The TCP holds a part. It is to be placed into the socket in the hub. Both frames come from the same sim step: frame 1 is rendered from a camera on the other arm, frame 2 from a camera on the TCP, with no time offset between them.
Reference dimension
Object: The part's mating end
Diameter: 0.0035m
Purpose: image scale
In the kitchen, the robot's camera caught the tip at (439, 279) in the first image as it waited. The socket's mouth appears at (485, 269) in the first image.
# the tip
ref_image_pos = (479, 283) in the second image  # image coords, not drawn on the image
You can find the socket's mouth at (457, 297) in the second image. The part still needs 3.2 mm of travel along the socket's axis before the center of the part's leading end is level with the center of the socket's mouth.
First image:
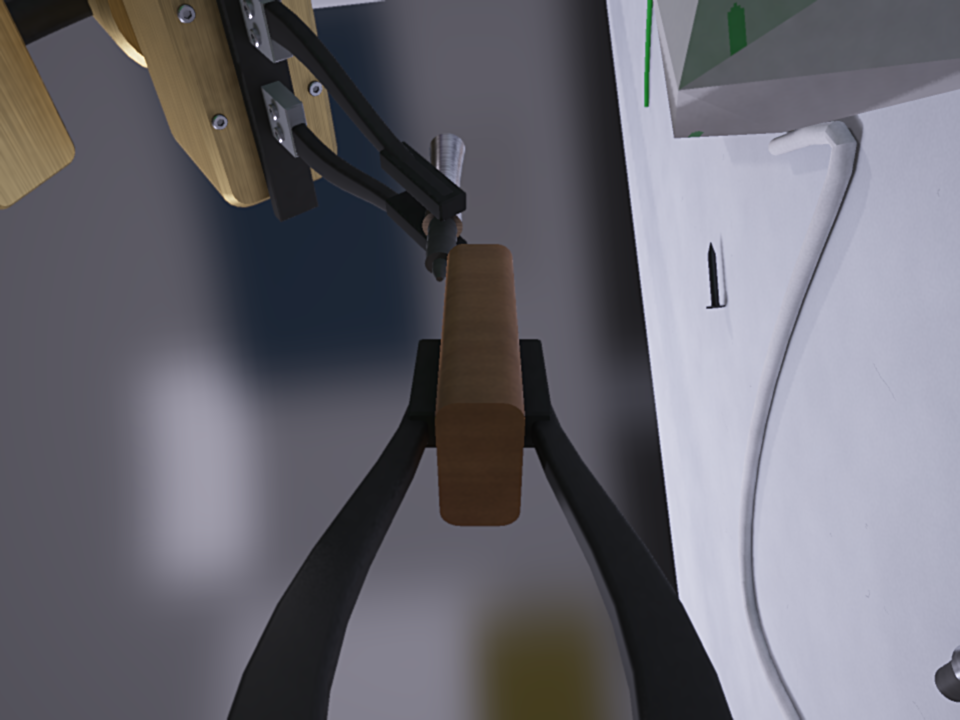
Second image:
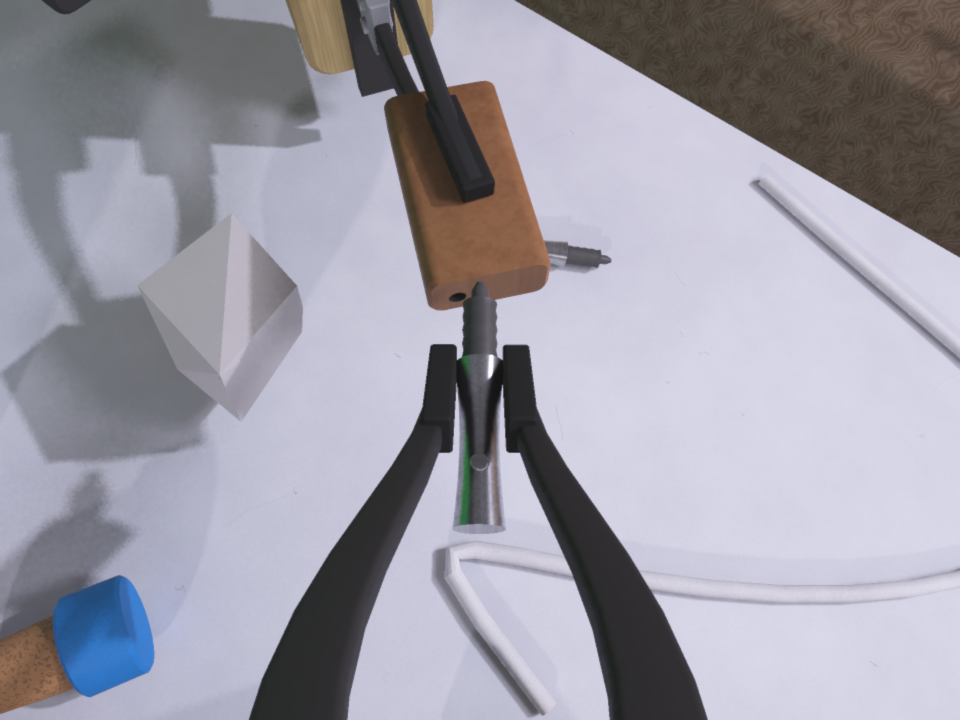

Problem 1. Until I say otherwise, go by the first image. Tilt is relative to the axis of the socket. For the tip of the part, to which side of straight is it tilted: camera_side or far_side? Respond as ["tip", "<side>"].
["tip", "far_side"]
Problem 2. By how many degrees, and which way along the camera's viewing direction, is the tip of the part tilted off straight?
13.3° away from the camera
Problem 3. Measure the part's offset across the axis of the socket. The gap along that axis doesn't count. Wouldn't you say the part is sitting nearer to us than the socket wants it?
No
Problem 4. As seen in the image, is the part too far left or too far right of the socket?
Too far left
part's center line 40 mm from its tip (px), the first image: (445, 171)
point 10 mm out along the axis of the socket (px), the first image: (484, 247)
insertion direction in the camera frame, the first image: [0.00, 0.59, -0.80]
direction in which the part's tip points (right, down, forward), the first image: [0.00, 0.76, -0.65]
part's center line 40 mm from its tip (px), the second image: (479, 475)
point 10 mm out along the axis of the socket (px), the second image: (467, 337)
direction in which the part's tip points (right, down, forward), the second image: [0.00, -0.92, 0.40]
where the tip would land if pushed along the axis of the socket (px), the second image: (476, 269)
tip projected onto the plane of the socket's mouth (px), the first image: (438, 286)
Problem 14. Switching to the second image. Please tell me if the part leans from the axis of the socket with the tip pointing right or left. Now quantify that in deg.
right, 13.2°
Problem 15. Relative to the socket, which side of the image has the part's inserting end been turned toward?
Right
